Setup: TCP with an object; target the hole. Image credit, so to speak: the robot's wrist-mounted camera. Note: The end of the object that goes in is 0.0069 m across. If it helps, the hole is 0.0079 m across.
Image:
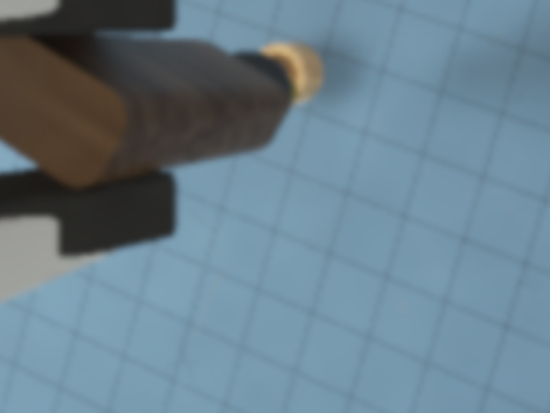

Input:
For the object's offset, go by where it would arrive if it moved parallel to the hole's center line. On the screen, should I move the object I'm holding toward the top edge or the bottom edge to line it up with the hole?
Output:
top
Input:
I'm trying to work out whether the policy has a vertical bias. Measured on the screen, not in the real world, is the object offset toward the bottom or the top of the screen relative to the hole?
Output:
Bottom
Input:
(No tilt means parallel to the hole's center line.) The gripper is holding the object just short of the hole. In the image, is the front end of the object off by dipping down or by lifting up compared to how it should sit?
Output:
down
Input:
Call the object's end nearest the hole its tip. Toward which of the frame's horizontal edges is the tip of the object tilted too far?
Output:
Toward the bottom edge
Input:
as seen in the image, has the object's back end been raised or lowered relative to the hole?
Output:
it's been raised.
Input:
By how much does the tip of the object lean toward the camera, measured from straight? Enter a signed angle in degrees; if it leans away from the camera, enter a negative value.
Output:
-6°
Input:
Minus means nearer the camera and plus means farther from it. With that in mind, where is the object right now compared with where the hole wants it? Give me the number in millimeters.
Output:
-6.6 mm
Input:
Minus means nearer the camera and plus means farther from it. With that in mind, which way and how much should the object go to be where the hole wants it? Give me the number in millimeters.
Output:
+6.6 mm
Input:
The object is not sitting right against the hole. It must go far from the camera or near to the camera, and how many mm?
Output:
Far from the camera, by 6.6 mm.
